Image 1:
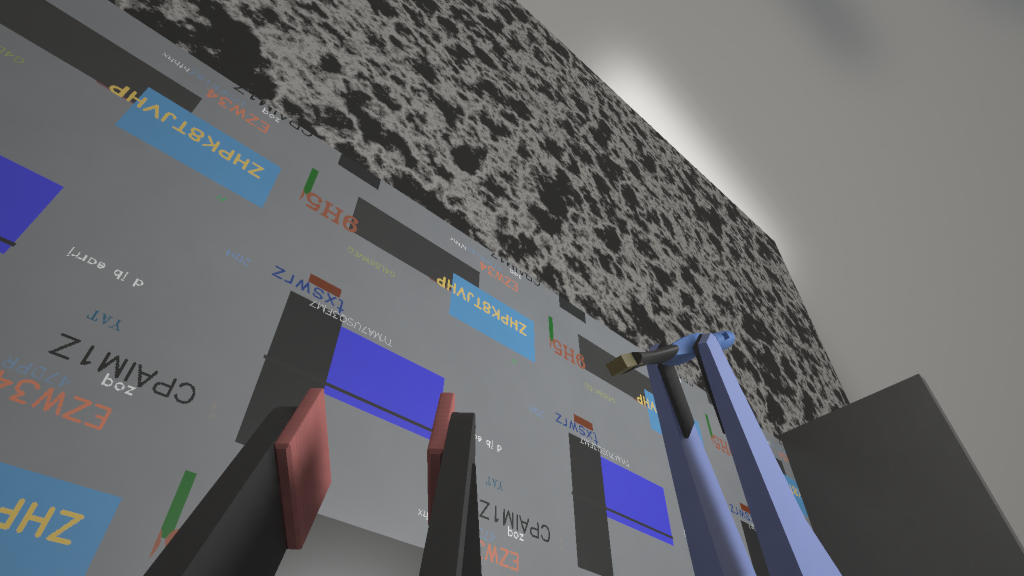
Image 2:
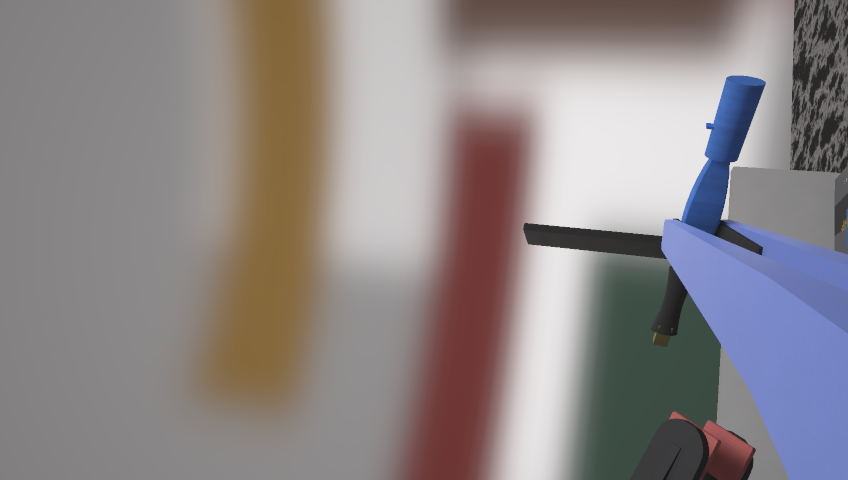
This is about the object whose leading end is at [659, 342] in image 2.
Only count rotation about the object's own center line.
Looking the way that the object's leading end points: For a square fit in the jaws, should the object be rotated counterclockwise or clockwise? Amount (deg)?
Counterclockwise, 18 degrees

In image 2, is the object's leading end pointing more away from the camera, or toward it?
Away

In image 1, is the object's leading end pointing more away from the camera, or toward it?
Toward

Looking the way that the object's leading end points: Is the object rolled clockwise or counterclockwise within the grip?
Clockwise
